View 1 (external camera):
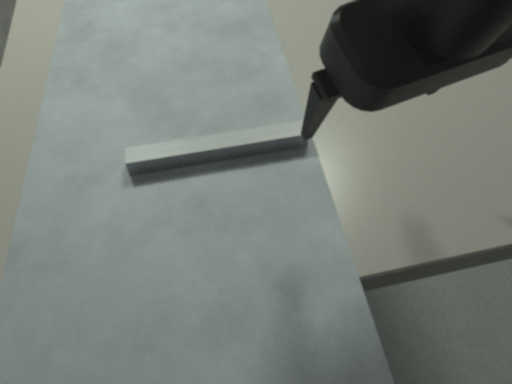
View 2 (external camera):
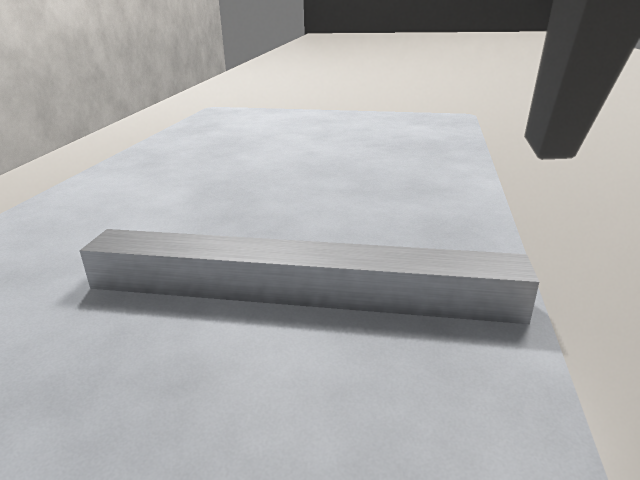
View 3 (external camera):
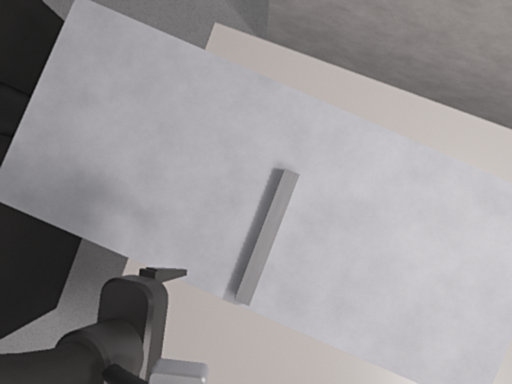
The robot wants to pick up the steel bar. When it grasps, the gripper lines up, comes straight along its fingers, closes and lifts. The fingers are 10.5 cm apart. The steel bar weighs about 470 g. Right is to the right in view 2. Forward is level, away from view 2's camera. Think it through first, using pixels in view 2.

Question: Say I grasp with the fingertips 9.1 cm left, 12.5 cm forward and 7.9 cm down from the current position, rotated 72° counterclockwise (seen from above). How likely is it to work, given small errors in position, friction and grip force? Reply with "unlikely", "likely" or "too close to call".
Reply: Open fingertips: (301, 289) and (349, 192)
Their height above the table: 0.3 cm
Way in: a finger hits the steel bar at (316, 265).
Answer: unlikely
